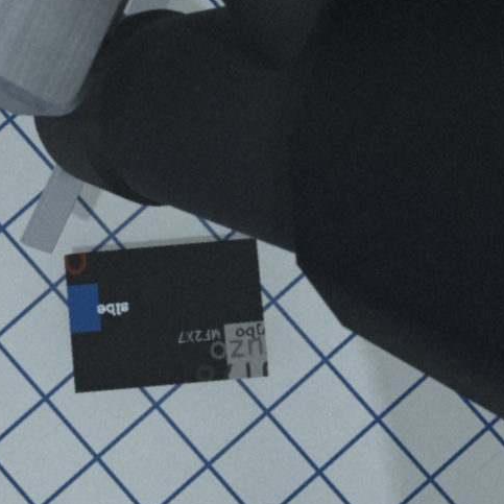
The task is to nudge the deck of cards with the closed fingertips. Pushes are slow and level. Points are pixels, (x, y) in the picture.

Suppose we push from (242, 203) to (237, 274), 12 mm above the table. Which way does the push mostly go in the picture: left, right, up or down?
down

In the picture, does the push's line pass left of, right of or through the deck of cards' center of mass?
Right of it

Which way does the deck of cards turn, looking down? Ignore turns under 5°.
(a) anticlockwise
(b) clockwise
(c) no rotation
b
